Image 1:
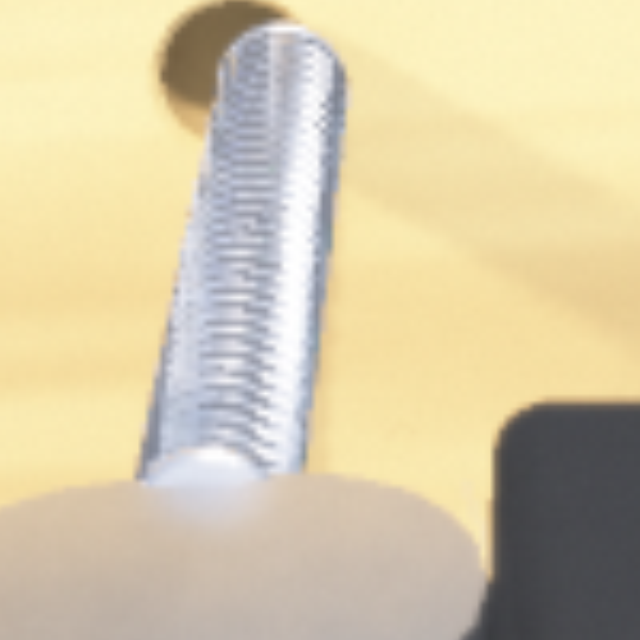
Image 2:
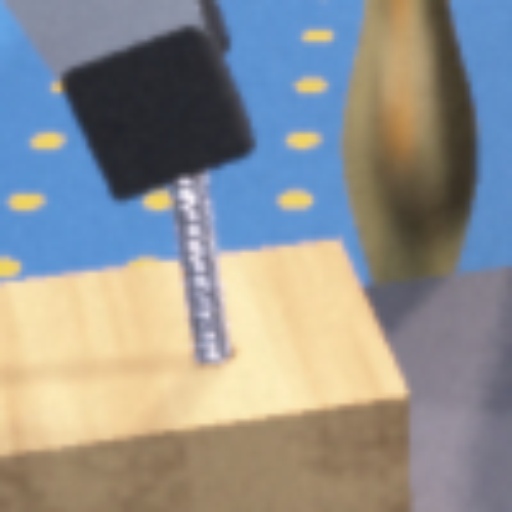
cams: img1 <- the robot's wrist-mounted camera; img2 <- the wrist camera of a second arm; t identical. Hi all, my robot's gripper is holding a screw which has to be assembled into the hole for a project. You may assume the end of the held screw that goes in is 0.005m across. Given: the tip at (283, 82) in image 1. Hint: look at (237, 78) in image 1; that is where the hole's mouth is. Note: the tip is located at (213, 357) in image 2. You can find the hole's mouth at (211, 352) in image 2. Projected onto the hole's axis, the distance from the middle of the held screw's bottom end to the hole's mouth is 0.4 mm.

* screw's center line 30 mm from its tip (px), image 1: (208, 549)
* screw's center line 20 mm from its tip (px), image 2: (191, 210)
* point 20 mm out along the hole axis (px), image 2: (200, 213)
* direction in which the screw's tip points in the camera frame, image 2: [0.07, 0.88, 0.48]
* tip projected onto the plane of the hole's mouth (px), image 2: (213, 359)
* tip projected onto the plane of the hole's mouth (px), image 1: (283, 78)

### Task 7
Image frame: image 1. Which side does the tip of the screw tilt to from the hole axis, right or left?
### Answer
right

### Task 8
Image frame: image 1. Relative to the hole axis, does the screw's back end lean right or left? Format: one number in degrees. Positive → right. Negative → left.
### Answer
-6

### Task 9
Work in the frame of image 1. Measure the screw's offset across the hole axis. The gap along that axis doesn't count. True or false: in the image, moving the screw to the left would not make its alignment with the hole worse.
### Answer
True

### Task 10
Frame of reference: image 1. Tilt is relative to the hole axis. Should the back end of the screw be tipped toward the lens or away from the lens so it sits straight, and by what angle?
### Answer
Toward the lens, 3°

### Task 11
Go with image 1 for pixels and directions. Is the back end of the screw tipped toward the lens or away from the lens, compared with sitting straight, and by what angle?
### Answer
Away from the lens, 3°

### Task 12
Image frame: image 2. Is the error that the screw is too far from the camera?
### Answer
No

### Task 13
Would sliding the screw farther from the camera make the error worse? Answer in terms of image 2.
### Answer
No
